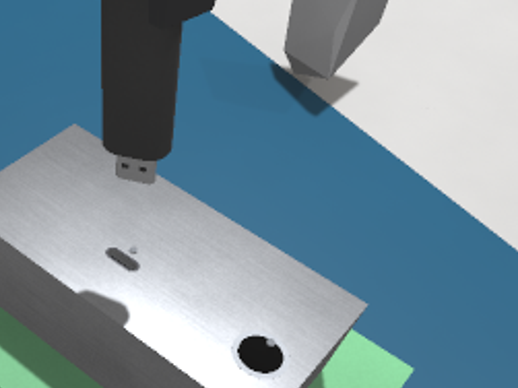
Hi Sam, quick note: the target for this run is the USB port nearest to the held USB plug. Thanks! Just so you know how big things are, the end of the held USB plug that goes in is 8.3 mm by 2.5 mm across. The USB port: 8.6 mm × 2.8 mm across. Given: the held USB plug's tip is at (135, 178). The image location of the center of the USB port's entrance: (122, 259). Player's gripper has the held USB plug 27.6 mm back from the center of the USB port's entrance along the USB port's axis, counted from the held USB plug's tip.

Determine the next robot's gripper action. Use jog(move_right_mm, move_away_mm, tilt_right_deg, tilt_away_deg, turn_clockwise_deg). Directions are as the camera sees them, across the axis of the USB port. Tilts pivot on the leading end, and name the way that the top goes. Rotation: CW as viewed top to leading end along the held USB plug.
jog(0.3, 3.9, 7, -4, 20)
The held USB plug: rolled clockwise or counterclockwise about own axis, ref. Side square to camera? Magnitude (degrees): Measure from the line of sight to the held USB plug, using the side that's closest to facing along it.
18 deg clockwise
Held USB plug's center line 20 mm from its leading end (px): (139, 82)
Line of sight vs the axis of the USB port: 44 deg
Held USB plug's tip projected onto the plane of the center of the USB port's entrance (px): (119, 270)
